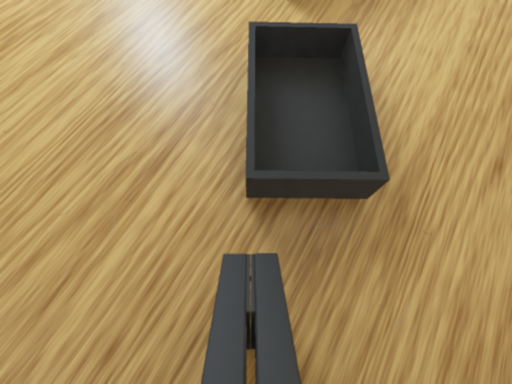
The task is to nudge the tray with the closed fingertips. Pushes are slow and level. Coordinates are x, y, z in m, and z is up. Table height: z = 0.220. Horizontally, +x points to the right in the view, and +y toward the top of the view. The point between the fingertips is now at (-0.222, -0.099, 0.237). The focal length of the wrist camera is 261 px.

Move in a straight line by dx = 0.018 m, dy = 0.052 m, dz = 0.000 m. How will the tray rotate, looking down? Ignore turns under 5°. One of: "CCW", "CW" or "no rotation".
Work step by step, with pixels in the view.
The push goes from (250, 272) to (286, 163).
In the view, it goes mostly up.
The center of mass is at (303, 109). Projected to the push's height, it's at (306, 99).
The push's line passes through the center of mass.
Pushing up, through the center of mass, slides it with almost no turn.
Answer: no rotation
